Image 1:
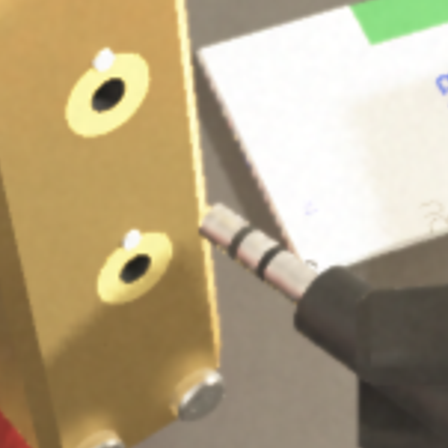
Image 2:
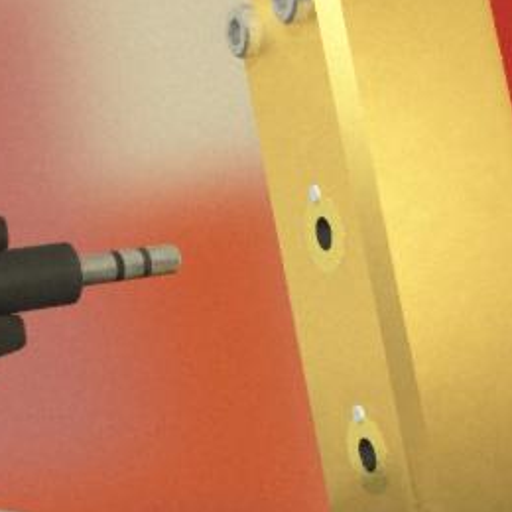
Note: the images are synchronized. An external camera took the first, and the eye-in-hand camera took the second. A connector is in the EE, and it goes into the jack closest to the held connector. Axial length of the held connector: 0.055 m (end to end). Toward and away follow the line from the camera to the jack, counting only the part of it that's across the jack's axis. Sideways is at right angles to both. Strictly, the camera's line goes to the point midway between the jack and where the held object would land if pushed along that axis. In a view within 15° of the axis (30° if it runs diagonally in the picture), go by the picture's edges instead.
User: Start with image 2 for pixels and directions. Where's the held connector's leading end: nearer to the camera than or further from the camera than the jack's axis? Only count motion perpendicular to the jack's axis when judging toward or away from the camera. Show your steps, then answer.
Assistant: Image 2: tip at (175, 258), jack at (324, 233)
Image 1: tip at (208, 217), jack at (108, 95)
Let g be the gap along the axis, d the offset away from image 2's camera, and s the offset downward in image 2
s ≈ 0.1 mm
In image 2 it looks 16.8 mm out along the axis: 0.89 g + 0.45 d = 16.8
In image 1 it looks -1.1 mm across the axis (right is positive): -0.88 d - 0.47 s = -1.1
Solving: g = 18.3 mm, d = 1.2 mm
So: Further

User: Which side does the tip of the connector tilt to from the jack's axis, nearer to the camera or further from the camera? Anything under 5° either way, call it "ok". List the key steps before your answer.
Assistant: If it were straight, the connector would be seen about 70° from end-on
It's seen about 59° from end-on
Its tail end leans 70 - 59 = 11° nearer to the camera, so its tip points further from the camera
So: Further

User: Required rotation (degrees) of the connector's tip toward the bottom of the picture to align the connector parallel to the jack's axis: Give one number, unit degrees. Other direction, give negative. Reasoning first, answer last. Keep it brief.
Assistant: Tip at (175, 258)
20 mm back along its center line: (19, 279)
If it were straight, that would be at (10, 283)
The difference has a component of 2.4 px toward the top of the picture
At about 8.9 px/mm, that's 2.4 / 8.9 = 0.3 mm
Its tail end leans asin(0.3 / 20) = 1° that way, so its tip points toward the bottom of the picture
So: -1

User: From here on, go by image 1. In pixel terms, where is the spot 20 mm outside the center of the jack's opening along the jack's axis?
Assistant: (230, 223)

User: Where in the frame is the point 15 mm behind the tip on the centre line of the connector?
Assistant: (329, 304)

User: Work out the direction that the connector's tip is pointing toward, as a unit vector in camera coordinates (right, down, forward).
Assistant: [-0.74, -0.55, 0.38]

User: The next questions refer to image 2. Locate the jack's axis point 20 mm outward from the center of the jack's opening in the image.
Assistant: (164, 258)

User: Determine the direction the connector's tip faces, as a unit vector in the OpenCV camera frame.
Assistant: [0.93, -0.13, 0.35]

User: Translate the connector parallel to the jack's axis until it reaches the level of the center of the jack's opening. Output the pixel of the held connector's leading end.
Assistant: (319, 235)

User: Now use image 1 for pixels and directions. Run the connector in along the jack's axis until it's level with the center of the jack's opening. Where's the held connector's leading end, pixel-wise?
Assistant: (97, 101)

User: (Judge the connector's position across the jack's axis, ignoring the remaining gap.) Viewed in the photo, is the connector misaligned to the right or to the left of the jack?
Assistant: Left

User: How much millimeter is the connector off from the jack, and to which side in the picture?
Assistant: 1.1 mm to the left
